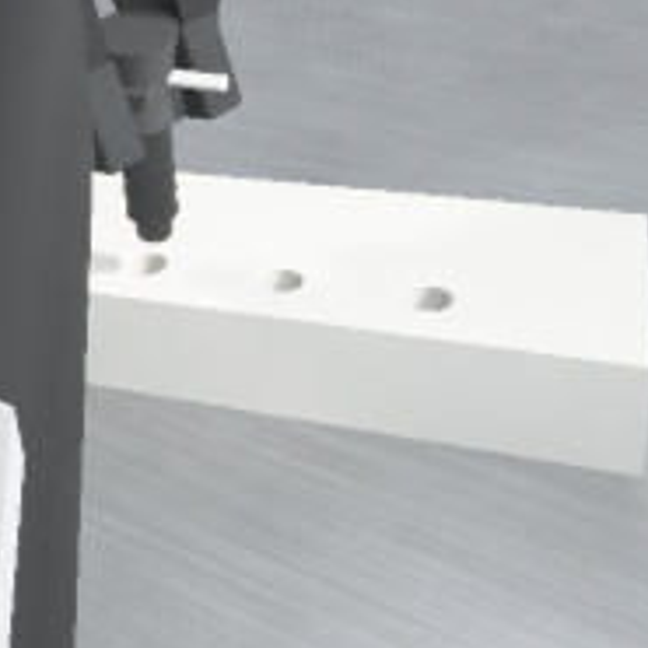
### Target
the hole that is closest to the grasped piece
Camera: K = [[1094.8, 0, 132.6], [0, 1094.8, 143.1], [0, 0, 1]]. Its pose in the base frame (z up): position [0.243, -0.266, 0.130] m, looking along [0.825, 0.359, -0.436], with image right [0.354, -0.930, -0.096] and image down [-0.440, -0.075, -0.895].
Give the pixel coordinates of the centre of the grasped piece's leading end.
(154, 231)
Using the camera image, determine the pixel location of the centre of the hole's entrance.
(145, 263)
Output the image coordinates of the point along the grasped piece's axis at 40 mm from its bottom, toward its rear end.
(135, 39)
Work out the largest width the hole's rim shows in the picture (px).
42 px
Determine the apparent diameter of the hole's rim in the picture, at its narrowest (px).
23 px
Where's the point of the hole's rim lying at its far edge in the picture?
(144, 251)
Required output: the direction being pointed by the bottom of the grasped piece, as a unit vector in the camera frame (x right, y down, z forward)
[0.09, 0.80, 0.59]
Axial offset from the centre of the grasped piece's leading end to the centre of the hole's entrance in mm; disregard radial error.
8.8 mm
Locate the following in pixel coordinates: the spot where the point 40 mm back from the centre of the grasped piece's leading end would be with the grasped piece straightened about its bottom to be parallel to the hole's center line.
(133, 20)
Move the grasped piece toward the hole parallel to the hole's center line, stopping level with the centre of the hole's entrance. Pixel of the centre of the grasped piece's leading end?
(159, 272)
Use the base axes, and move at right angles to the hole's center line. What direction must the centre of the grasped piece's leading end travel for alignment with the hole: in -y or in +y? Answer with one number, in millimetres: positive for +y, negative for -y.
3.6
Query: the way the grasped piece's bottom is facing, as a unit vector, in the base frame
[0.16, 0.07, -0.98]
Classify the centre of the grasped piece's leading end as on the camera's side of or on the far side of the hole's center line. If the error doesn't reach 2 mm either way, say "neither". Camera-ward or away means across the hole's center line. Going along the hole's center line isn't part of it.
camera's side
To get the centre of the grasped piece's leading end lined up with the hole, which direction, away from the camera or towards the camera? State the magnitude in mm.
away, 3.8 mm
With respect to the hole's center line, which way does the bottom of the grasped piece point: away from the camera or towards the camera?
away
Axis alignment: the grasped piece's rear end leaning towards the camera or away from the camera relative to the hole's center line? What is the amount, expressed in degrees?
towards, 10 degrees
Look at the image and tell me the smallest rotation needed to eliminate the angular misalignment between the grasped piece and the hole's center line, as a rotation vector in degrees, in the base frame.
[-4, 9, 0]
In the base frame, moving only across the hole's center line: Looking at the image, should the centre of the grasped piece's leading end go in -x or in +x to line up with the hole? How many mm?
+x, 2.6 mm
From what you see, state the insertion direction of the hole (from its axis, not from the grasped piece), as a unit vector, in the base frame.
[0.00, 0.00, -1.00]
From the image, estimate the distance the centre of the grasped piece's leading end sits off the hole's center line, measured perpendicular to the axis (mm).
4.4 mm
